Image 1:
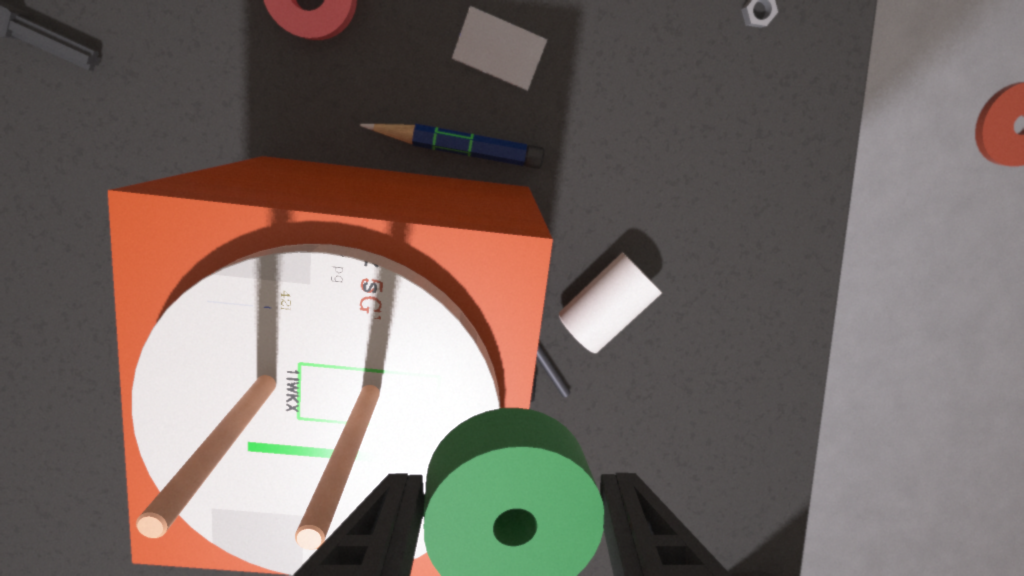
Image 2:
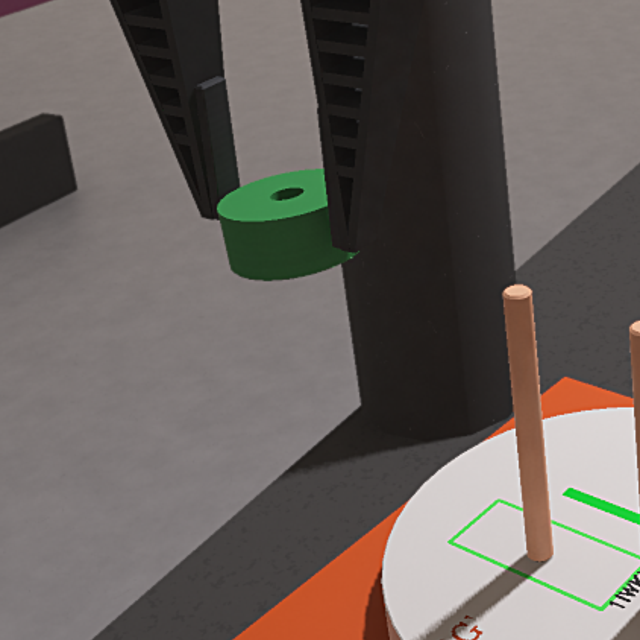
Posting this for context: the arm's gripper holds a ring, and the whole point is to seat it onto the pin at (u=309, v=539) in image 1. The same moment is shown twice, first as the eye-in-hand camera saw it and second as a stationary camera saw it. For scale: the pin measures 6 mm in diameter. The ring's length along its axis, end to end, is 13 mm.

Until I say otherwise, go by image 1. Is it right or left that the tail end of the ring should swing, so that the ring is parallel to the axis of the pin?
Left
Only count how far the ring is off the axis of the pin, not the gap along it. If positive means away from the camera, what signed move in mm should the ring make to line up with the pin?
+29 mm
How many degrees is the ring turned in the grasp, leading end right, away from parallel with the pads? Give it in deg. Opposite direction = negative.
-6
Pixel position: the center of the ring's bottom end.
x=507, y=479
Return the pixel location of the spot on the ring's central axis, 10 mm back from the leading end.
x=513, y=515
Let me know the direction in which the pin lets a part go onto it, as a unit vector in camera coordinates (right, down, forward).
[-0.03, -0.28, 0.96]
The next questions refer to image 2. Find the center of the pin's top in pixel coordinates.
x=516, y=290
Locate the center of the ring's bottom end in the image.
x=298, y=251
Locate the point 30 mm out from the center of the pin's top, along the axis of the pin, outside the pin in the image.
x=504, y=155
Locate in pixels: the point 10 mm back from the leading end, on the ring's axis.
x=289, y=207
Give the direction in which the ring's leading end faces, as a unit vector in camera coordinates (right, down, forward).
[0.15, 0.95, 0.28]
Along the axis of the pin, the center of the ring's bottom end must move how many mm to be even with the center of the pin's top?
11 mm
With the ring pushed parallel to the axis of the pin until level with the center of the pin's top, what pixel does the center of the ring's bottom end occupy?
x=305, y=299
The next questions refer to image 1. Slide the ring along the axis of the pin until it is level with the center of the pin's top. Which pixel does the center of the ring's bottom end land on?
x=505, y=446
